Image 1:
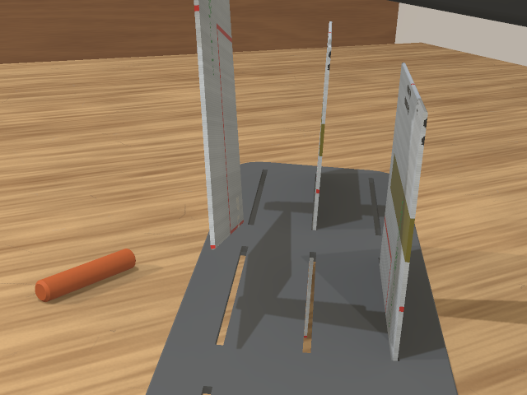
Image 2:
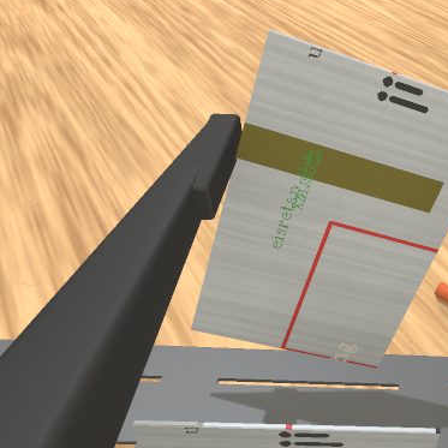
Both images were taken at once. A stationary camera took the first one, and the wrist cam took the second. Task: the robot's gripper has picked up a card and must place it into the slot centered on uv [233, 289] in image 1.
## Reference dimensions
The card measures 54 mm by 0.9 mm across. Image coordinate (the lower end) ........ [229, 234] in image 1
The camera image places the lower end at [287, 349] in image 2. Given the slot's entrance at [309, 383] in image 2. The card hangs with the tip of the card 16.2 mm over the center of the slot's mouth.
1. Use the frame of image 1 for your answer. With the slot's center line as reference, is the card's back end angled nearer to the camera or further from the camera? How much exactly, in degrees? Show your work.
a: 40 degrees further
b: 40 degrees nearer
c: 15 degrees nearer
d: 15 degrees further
If it were straight, the card would be seen about 69° from end-on
It's seen about 84° from end-on
Its back end leans 84 - 69 = 15° further from the camera, so its lower end points nearer to the camera
=> d

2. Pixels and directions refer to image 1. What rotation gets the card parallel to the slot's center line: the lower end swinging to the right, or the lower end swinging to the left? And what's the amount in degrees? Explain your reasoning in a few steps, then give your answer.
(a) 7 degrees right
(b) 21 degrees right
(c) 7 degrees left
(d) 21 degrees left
Lower end at [229, 234]
50 mm back along its center line: [214, 7]
If it were straight, that would be at [241, 5]
The difference has a component of 27.8 px to the left
At about 4.74 px/mm, that's 27.8 / 4.74 = 5.9 mm
Its back end leans asin(5.9 / 50) = 7° that way, so its lower end points to the right
=> c

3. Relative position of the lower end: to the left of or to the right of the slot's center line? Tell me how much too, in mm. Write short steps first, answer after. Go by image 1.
Lower end at [229, 234], slot at [233, 289]
Gap along the axis ≈ 16.2 mm
Pushed straight in, it lands at [226, 300]
Its miss has a component of 6.8 px to the left
Scale that way ≈ 4.32 px/mm
Offset = 6.8 / 4.32 = 1.6 mm
=> left, 1.6 mm

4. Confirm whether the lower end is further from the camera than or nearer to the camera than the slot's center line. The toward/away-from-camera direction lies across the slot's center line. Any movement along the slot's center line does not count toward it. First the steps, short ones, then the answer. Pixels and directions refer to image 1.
Image 1: lower end at [229, 234], slot at [233, 289]
Image 2: lower end at [287, 349], slot at [309, 383]
Let g be the gap along the axis, d the offset away from image 1's camera, and s the offset to the right in image 1
s ≈ -1.6 mm
In image 1 it looks 12.0 mm out along the axis: 0.91 g + 0.42 d = 12.0
In image 2 it looks -6.4 mm across the axis (right is positive): 1.0 d = -6.4
Solving: g = 16.1 mm, d = -6.4 mm
=> nearer
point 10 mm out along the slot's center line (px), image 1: [235, 249]
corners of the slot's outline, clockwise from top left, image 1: [241, 246], [248, 247], [223, 343], [215, 342]
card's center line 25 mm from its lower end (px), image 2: [312, 285]
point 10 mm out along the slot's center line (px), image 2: [310, 365]
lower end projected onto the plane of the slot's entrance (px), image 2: [288, 380]
